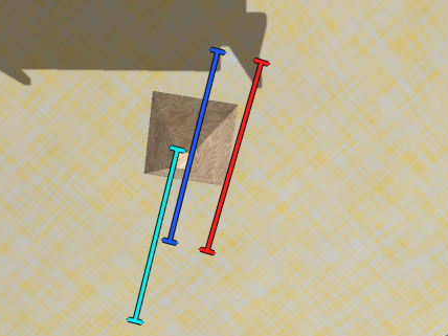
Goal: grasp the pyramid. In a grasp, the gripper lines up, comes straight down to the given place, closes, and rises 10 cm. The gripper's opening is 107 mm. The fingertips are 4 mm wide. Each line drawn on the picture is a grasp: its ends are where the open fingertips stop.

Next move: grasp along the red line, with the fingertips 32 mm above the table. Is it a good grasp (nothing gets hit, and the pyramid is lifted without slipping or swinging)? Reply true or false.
false
